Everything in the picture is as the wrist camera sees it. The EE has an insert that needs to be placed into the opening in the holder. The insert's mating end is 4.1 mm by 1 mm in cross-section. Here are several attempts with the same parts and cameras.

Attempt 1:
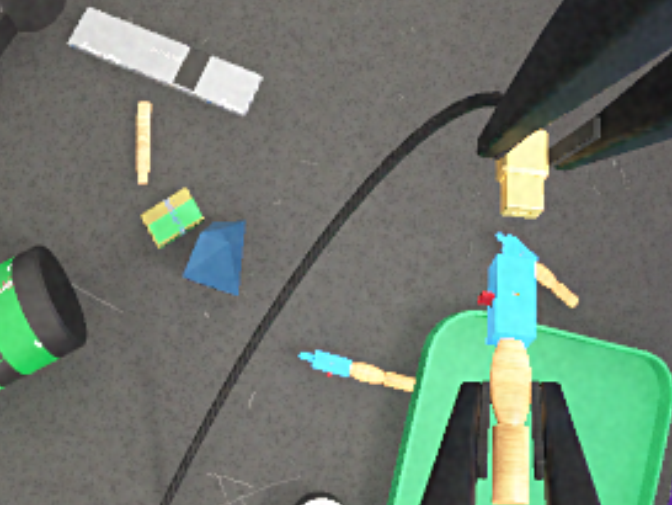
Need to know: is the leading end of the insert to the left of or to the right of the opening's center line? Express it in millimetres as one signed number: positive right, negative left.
-2.8
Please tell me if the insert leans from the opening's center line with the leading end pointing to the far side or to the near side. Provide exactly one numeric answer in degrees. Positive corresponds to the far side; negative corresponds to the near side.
12.5
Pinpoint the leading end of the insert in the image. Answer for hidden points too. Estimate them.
(511, 236)
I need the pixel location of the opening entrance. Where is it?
(522, 212)
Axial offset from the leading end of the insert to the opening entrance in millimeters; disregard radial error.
6.4 mm

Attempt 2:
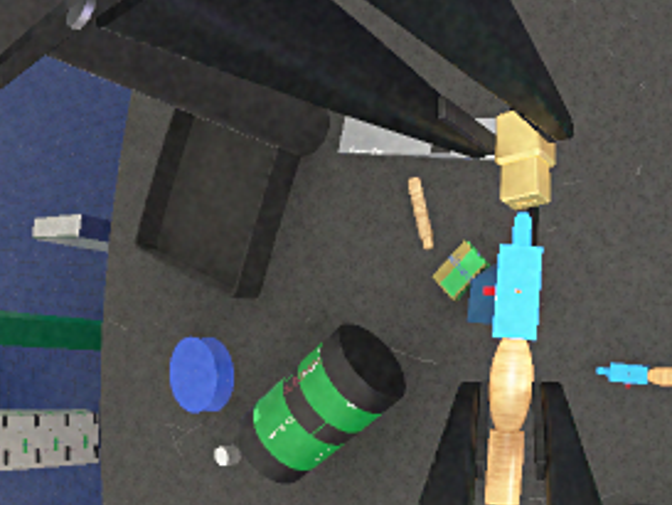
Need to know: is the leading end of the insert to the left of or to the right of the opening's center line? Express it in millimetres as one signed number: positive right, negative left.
-0.6
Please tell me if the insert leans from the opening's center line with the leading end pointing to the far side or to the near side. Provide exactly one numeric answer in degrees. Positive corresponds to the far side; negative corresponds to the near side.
-9.9
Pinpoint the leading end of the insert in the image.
(523, 213)
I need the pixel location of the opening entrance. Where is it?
(525, 202)
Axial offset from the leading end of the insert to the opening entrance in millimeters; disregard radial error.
2.4 mm

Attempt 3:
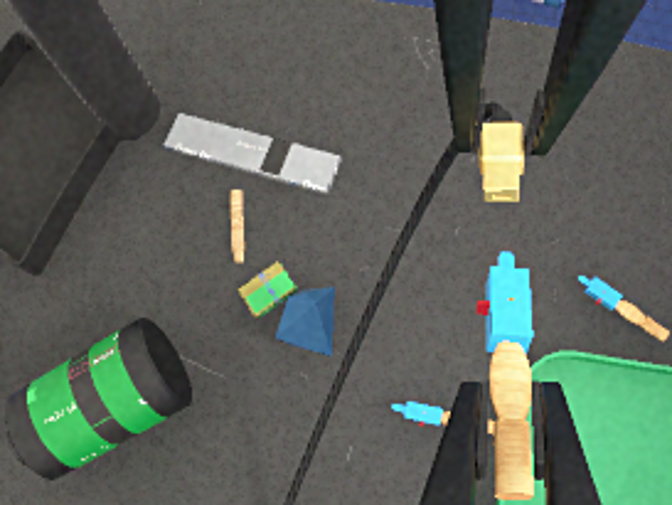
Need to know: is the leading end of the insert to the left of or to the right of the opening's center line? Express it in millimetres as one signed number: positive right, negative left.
1.2
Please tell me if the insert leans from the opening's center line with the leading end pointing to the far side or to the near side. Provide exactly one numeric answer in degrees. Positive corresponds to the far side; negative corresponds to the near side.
14.2
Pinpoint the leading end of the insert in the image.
(506, 252)
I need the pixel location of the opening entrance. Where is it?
(501, 196)
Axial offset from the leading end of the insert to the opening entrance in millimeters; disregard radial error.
17.7 mm

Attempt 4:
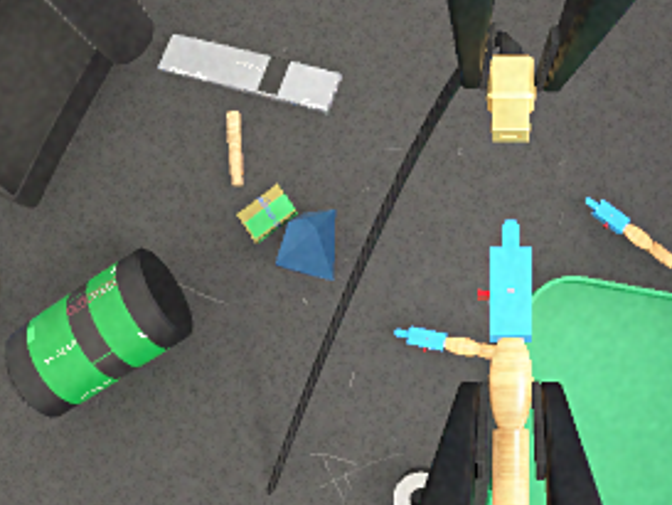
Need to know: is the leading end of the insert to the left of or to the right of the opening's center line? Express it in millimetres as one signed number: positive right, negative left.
0.1
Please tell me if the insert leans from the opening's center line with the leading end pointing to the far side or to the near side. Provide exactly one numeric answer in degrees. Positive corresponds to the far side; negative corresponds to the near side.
0.0
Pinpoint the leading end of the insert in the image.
(510, 220)
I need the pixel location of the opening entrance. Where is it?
(510, 136)
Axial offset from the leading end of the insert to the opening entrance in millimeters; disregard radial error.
24.2 mm

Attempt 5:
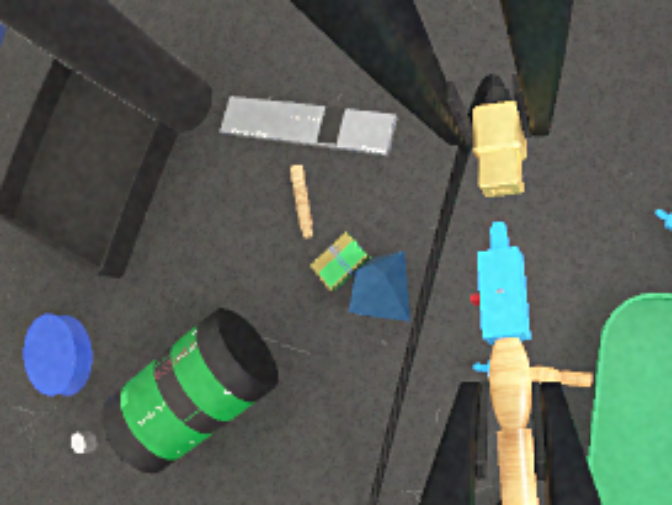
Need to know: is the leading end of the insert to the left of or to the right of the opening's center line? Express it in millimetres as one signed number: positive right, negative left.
-1.0
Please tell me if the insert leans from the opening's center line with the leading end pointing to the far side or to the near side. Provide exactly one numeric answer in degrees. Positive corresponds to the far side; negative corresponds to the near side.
0.6
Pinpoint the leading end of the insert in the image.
(498, 222)
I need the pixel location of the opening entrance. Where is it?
(501, 190)
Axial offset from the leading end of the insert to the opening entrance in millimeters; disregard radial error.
8.3 mm
